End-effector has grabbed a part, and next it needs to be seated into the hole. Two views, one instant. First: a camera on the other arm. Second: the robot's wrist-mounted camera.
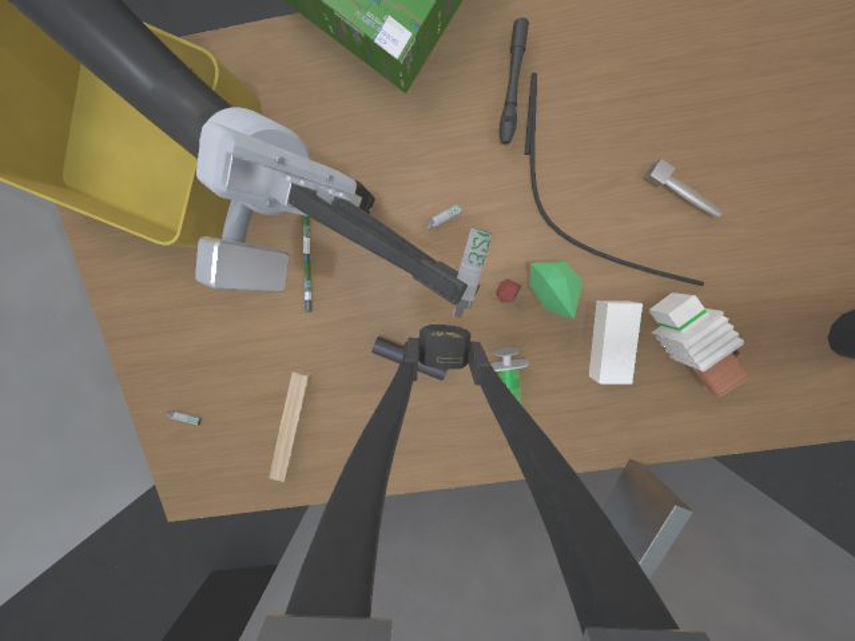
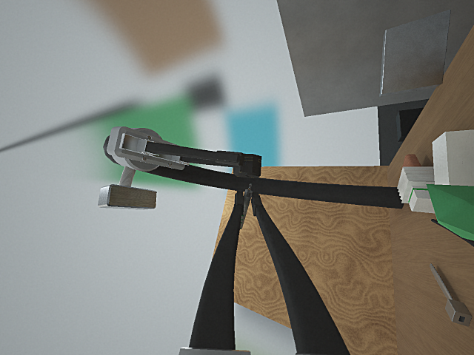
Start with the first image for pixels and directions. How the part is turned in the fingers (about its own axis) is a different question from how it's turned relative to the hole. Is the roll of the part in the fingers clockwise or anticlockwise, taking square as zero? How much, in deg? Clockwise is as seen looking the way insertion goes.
Hard to tell from this view: somewhere between 4 degrees clockwise and 46 degrees anticlockwise. A closer look or another angle would help.

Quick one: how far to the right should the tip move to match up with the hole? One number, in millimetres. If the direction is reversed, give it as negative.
-5

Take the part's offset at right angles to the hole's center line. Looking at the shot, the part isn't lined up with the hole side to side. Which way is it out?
Right

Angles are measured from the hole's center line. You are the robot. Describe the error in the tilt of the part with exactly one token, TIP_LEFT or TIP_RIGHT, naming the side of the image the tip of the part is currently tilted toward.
TIP_LEFT

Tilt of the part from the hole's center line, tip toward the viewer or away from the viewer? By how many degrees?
17 degrees away

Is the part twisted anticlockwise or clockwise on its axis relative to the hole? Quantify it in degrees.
Hard to tell from this view: somewhere between 50 degrees clockwise and 0 degrees. I'd look again from closer, or from another side.

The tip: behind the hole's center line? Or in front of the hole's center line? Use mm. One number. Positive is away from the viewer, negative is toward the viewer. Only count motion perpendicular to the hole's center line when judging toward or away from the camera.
1
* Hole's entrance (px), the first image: (444, 327)
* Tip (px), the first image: (457, 316)
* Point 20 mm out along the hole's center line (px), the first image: (448, 284)
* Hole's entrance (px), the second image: (247, 176)
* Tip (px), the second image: (250, 183)
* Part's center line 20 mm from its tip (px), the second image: (244, 206)
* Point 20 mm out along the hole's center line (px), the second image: (246, 200)
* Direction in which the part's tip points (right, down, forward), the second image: [0.25, -0.95, -0.17]
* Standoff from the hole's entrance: 6 mm
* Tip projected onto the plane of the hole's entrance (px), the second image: (251, 177)
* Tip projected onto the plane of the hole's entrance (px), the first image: (456, 328)
